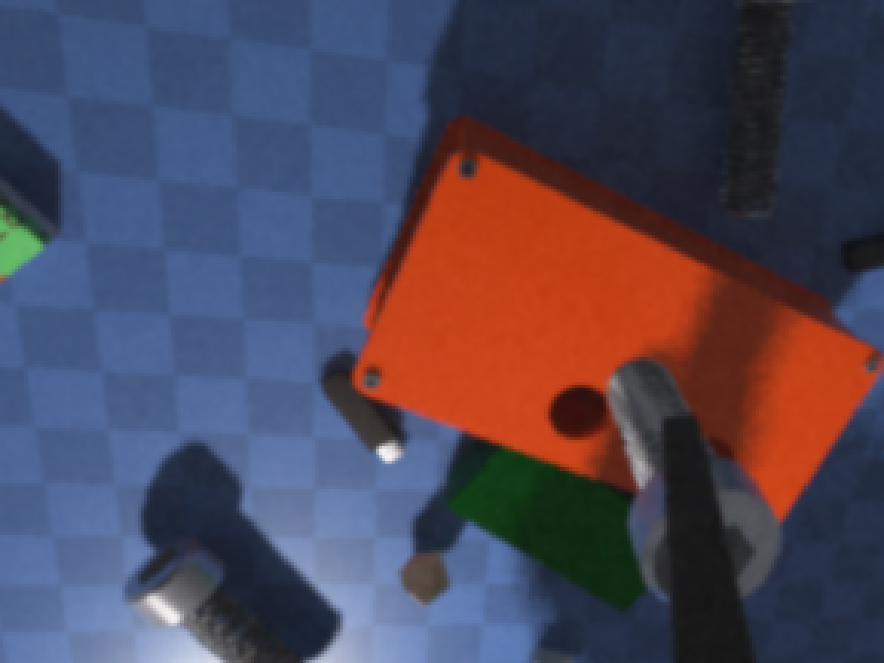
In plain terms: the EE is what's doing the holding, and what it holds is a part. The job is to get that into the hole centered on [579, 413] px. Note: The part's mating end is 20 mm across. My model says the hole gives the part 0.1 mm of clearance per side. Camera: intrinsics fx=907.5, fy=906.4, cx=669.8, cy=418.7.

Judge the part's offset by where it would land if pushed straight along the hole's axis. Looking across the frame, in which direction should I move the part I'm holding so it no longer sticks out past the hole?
To the left.

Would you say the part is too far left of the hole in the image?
No

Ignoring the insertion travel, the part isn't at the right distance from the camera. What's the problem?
It's too close to the camera.

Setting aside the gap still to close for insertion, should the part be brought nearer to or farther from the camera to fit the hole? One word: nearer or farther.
farther
